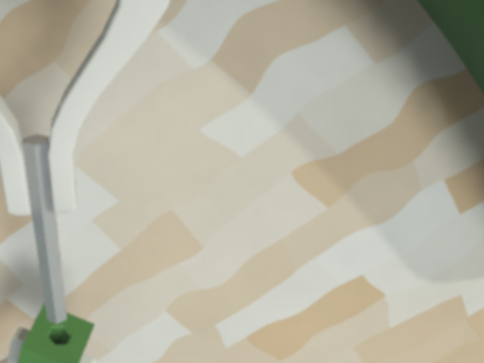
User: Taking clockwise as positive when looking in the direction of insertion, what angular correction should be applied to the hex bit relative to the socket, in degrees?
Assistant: 18°
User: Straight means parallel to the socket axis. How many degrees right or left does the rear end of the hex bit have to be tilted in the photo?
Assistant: 17° right.
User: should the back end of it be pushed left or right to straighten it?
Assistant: right
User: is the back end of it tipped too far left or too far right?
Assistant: left
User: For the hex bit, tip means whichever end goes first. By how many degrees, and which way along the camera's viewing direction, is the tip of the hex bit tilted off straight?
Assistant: 2° toward the camera
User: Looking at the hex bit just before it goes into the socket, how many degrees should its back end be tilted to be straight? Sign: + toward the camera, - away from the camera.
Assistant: +2°
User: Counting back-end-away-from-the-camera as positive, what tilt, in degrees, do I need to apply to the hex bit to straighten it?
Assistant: -2 degrees
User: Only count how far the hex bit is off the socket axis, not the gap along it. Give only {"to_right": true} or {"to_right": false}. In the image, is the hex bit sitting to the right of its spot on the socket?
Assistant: {"to_right": false}
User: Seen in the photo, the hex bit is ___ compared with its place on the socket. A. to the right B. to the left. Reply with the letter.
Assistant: B
